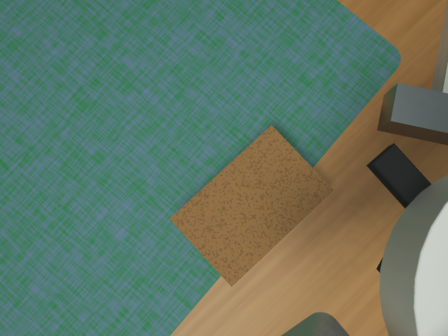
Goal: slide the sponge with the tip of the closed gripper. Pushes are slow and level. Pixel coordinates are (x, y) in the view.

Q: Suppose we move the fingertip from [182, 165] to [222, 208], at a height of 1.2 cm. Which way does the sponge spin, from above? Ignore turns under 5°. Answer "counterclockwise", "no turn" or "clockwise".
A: counterclockwise
